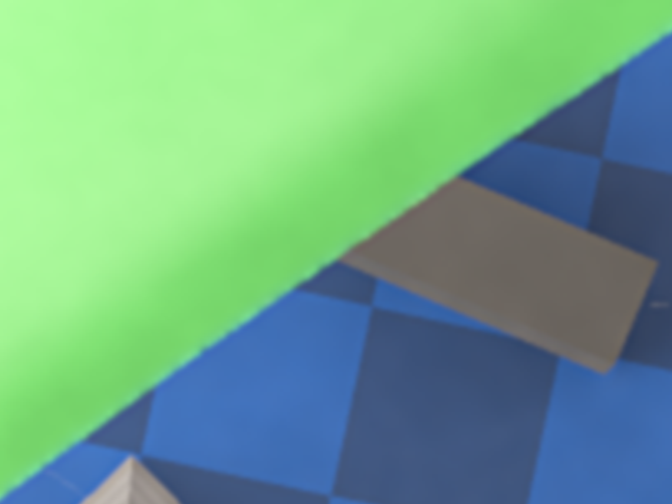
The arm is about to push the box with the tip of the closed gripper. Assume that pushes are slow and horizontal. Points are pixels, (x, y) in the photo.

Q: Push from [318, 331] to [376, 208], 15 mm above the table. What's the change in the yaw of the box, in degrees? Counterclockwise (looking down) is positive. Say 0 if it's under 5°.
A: -24
